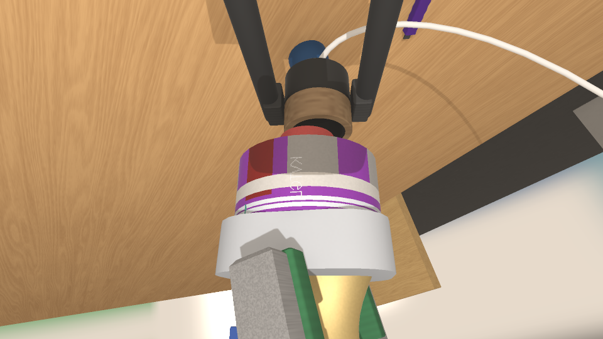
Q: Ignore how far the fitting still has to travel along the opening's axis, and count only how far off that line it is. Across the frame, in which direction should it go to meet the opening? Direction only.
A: right
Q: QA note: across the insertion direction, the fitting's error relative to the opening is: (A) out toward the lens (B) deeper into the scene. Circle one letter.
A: A
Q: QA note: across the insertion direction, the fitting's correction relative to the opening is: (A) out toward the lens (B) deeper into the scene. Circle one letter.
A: B
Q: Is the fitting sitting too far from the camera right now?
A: No
